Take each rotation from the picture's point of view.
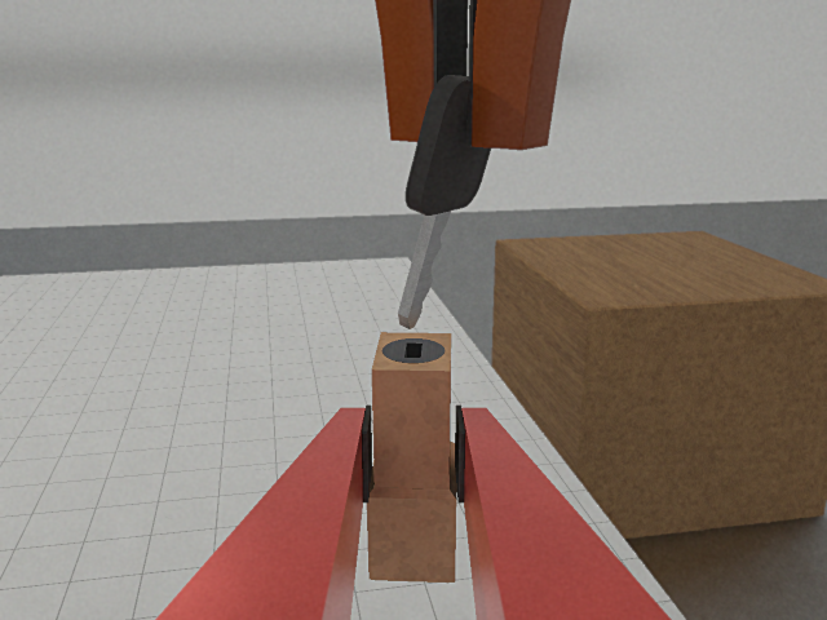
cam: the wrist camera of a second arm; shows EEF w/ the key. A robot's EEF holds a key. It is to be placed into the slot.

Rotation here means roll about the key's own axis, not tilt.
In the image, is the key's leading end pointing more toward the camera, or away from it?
Away

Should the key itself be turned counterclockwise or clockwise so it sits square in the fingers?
Clockwise
